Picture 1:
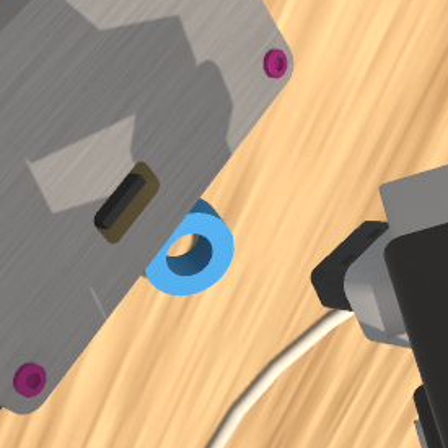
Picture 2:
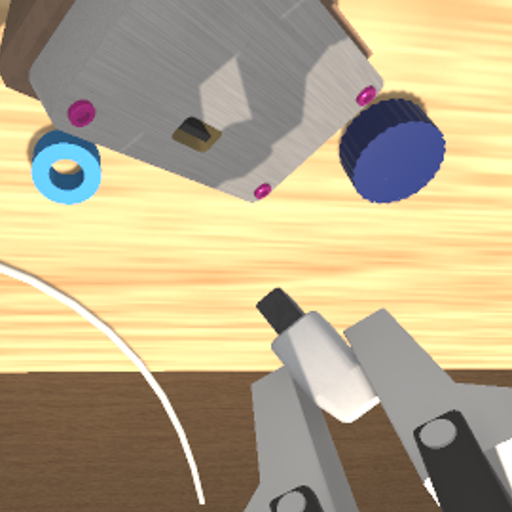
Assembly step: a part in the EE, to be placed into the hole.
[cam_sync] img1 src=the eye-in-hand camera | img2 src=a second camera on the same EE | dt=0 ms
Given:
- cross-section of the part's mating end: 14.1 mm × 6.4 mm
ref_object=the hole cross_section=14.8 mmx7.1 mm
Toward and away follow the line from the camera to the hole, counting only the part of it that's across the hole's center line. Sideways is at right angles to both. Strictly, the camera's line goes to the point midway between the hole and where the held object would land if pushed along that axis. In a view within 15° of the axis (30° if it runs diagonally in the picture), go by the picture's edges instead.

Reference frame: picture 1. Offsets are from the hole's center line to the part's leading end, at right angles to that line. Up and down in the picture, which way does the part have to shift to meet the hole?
Up
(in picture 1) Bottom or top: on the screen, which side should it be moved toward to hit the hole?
top
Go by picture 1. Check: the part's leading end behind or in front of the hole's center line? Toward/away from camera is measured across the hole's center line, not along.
behind
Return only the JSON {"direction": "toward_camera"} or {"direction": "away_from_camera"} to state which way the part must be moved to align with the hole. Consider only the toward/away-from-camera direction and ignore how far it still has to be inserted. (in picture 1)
{"direction": "toward_camera"}
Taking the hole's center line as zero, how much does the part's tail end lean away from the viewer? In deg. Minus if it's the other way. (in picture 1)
-6
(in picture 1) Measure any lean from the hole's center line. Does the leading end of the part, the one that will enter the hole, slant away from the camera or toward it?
away
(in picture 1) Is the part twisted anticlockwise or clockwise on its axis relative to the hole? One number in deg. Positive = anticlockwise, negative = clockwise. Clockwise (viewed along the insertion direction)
-14
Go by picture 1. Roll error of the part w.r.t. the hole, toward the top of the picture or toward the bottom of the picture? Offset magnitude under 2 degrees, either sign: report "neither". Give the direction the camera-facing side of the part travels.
up
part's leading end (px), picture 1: (346, 263)
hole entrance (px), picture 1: (127, 202)
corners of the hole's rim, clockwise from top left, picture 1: (141, 157), (162, 185), (113, 248), (90, 220)
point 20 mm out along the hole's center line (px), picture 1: (206, 216)
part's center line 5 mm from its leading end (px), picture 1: (373, 266)
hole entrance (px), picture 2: (197, 135)
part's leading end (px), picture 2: (274, 302)
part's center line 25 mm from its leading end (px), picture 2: (349, 394)
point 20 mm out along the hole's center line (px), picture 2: (238, 199)
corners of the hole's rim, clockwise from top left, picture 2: (189, 114), (224, 133), (204, 154), (168, 137)
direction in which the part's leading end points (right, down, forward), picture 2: [-0.53, -0.76, 0.38]
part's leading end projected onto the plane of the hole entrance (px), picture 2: (181, 153)
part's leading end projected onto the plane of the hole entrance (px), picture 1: (146, 223)
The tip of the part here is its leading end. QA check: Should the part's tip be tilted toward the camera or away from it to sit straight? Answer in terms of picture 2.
The tip should be tilted 2° toward the camera.
